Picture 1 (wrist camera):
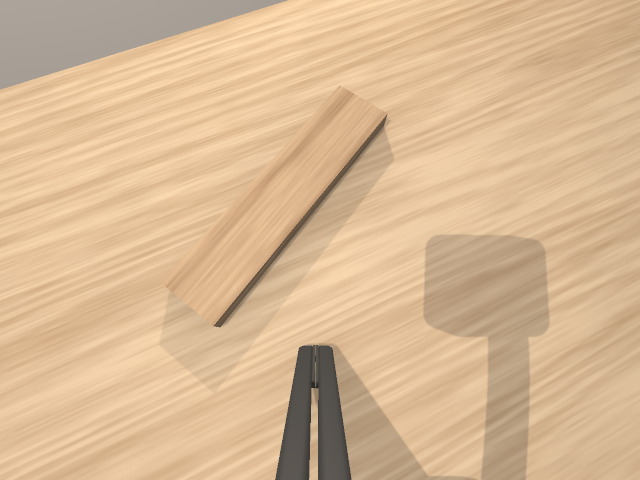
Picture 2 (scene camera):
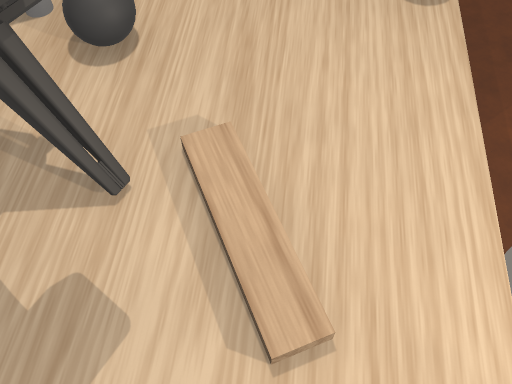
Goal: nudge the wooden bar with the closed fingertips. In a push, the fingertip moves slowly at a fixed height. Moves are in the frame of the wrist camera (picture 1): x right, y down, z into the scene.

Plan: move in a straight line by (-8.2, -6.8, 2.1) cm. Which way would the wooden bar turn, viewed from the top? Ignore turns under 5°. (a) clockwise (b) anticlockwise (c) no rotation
a

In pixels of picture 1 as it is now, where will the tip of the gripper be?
(175, 219)
